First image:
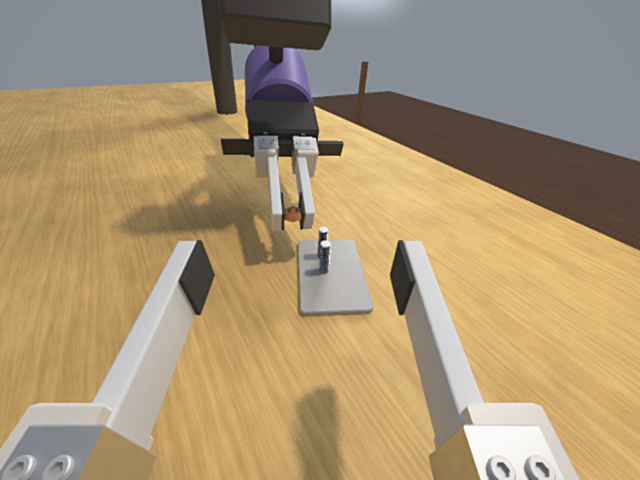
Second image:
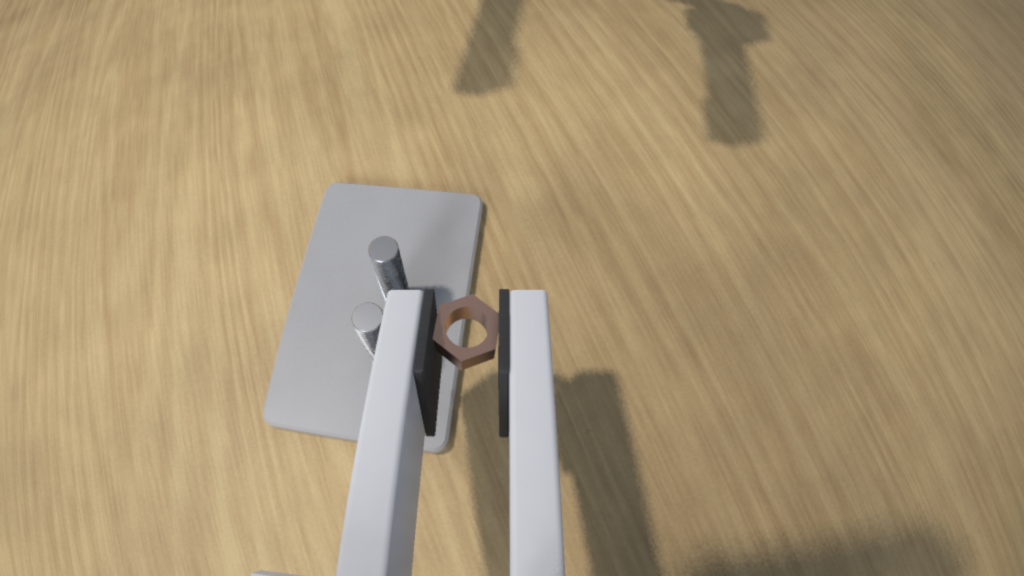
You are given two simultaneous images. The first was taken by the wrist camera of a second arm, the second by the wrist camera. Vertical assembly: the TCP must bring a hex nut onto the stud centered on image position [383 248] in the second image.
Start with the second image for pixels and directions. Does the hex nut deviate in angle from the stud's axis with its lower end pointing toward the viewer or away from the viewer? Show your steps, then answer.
If it were straight, the hex nut would be seen about 22° from end-on
It's seen about 20° from end-on
Its rear end leans 22 - 20 = 2° toward the viewer, so its lower end points away from the viewer
So: Away
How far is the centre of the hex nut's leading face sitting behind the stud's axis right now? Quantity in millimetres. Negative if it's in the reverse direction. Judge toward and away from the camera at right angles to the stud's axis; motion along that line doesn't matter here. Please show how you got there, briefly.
The second image: lower end at [466, 338], stud at [383, 248]
The first image: lower end at [292, 217], stud at [325, 243]
Let g be the gap along the axis, d the offset away from the second image's camera, and s the offset to the right in the second image
s ≈ 14.6 mm
In the second image it looks -23.2 mm out along the axis: 0.54 g + 0.84 d - 0.08 s = -23.2
In the first image it looks 18.6 mm out along the axis: 0.79 g - 0.54 d - 0.3 s = 18.6
Solving: g = 7.8 mm, d = -31.2 mm
So: -31.2
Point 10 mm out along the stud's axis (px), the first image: [326, 233]
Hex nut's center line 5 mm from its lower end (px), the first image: [292, 212]
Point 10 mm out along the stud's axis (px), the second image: [376, 226]
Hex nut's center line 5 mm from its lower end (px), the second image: [467, 329]
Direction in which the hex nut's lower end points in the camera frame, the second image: [-0.07, 0.41, 0.91]
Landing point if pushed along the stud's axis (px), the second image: [467, 350]
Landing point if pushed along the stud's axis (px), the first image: [293, 225]
